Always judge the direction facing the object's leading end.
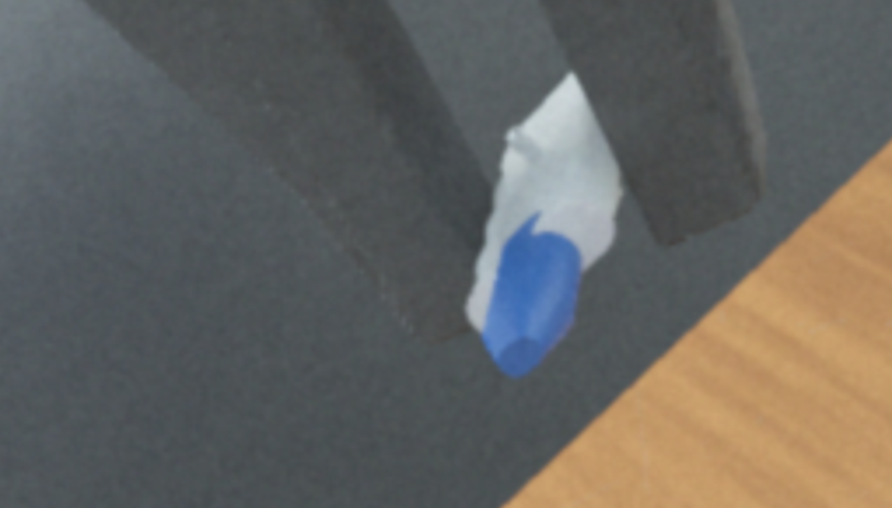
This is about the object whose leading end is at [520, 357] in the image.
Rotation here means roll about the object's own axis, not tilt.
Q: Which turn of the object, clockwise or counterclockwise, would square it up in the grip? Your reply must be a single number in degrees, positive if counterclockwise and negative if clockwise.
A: -22

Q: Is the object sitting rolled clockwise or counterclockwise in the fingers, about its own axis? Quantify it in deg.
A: counterclockwise, 22 degrees
